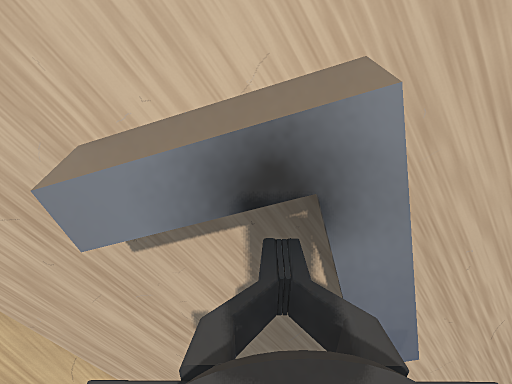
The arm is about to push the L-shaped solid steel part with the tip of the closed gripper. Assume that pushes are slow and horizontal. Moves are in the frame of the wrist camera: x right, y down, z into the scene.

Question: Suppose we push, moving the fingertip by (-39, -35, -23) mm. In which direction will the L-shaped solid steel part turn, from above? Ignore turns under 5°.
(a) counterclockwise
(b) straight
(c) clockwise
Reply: c
